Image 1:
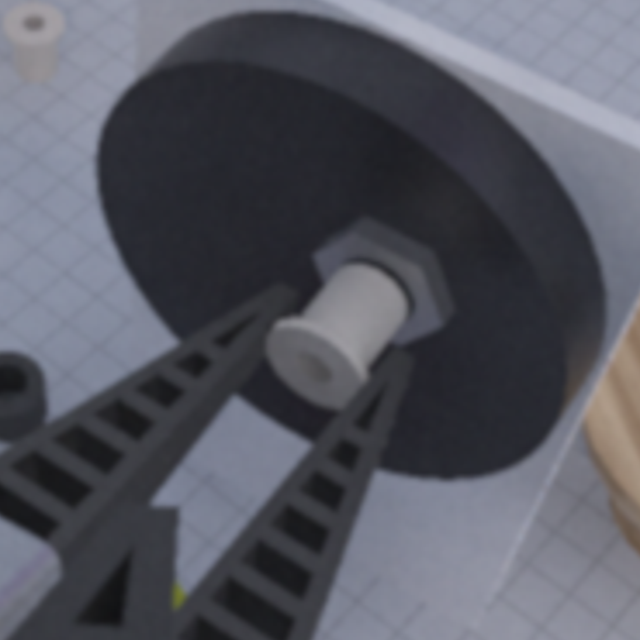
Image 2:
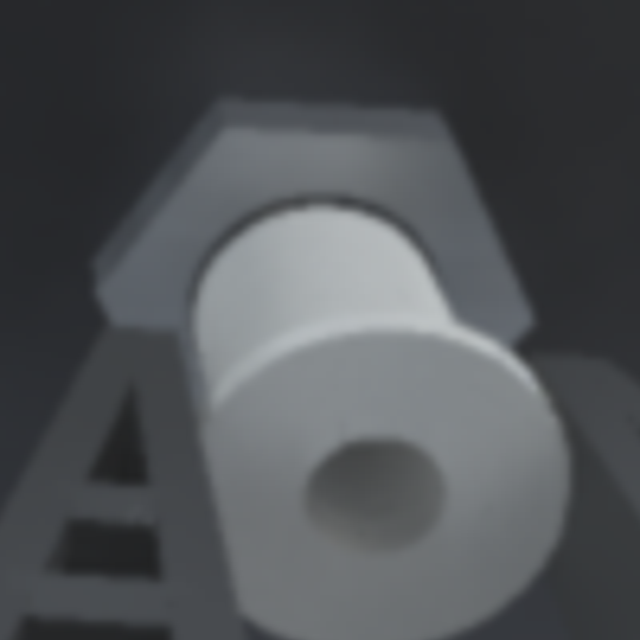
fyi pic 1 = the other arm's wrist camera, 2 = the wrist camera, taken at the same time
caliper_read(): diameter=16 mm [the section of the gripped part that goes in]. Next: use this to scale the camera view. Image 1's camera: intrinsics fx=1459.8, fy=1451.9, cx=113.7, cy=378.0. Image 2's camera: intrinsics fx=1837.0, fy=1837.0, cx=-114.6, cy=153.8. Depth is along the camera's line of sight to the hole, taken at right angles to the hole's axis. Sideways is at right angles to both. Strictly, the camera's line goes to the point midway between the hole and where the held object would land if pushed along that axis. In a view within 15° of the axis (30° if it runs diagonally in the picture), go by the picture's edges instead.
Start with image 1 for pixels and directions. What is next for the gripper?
It's lined up and straight, so push it straight in.

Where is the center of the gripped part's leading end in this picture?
[370, 295]

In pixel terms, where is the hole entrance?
[376, 290]

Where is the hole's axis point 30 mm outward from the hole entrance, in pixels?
[295, 392]

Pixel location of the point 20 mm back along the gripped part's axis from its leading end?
[318, 362]

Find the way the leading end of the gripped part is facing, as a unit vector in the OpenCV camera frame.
[0.58, -0.68, 0.45]

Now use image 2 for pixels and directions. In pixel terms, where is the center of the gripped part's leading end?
[314, 316]

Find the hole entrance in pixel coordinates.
[313, 307]

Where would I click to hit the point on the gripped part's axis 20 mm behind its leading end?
[369, 482]

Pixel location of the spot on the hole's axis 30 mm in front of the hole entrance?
[395, 571]

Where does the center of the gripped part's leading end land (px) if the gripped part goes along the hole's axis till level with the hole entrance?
[310, 303]

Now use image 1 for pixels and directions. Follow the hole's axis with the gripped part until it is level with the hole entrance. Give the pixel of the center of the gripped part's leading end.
[375, 288]
